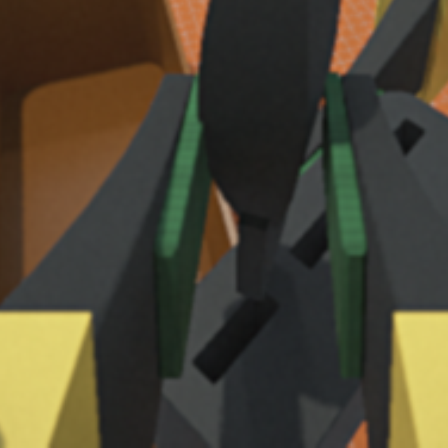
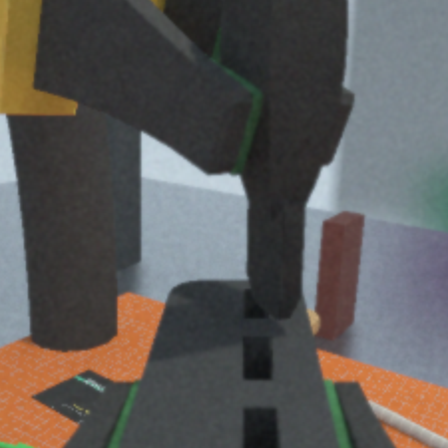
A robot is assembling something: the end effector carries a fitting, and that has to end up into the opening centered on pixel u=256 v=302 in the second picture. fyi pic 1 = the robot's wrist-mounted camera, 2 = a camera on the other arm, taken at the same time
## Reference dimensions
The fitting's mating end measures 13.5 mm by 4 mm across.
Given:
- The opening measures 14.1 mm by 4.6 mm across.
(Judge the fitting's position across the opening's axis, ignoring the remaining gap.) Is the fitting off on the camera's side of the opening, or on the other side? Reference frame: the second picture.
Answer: the camera's side
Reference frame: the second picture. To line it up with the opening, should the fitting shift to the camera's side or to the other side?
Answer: the other side
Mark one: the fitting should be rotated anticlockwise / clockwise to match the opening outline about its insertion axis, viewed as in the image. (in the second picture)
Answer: clockwise
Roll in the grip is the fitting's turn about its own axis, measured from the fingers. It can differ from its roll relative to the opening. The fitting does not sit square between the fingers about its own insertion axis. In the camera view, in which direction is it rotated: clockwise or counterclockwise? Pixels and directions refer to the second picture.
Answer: Clockwise
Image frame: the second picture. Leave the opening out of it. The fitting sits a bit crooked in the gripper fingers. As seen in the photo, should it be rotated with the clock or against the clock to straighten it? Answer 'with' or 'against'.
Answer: against
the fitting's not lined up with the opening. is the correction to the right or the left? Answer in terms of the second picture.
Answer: to the left
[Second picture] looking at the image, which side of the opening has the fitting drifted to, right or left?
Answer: right
